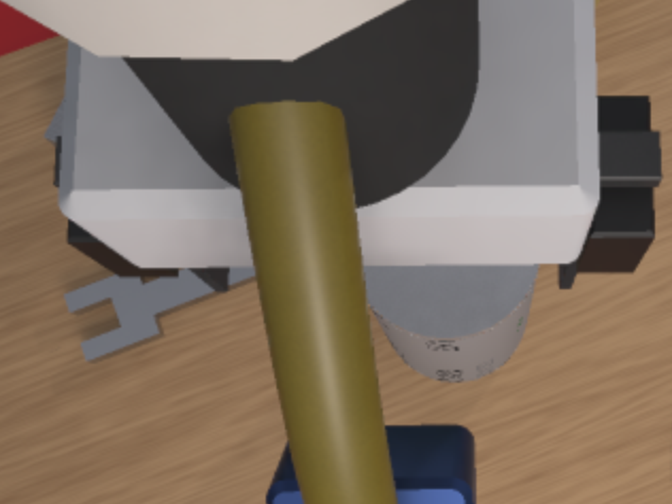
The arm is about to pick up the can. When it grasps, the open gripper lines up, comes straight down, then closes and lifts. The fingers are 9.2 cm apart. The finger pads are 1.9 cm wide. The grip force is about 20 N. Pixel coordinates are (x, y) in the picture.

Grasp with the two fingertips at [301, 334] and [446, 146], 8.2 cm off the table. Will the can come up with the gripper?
No.
